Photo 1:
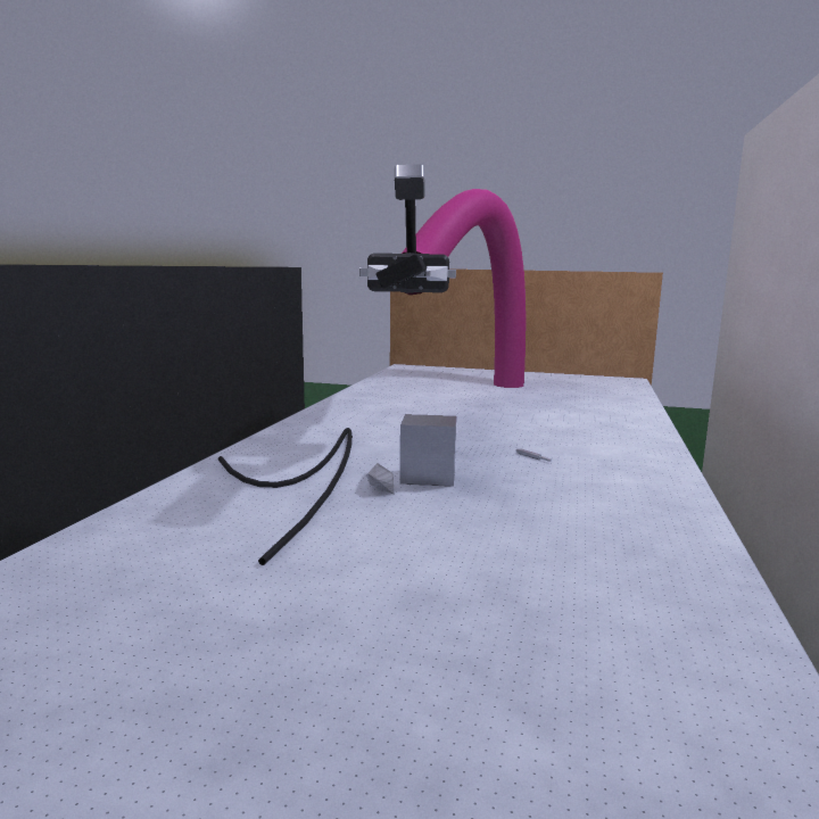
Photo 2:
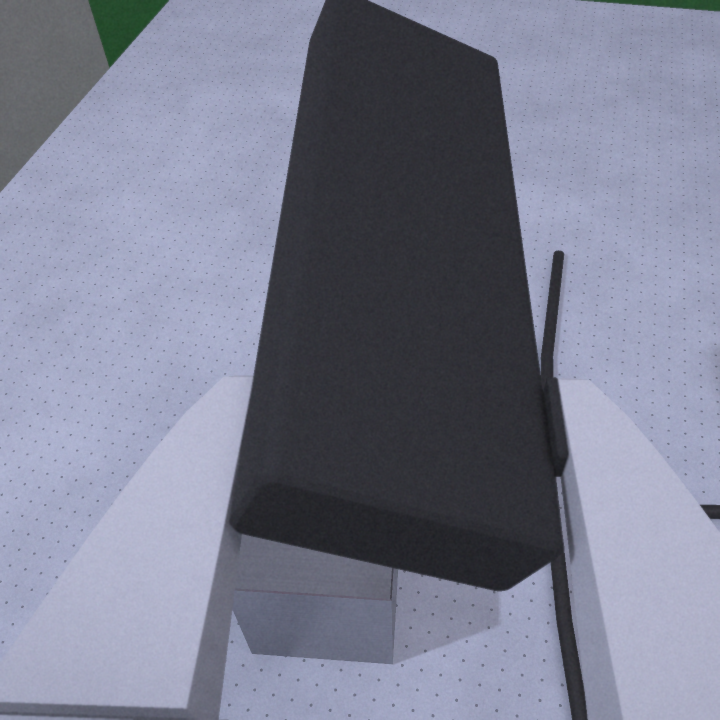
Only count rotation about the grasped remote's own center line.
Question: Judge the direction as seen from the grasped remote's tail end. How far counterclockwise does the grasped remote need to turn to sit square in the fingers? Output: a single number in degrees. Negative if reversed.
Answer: 25.5
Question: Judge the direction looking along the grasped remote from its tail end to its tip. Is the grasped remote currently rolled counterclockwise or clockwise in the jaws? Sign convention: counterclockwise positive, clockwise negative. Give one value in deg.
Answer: -25.5
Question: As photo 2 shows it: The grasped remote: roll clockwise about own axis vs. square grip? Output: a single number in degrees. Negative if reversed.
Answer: 25.5
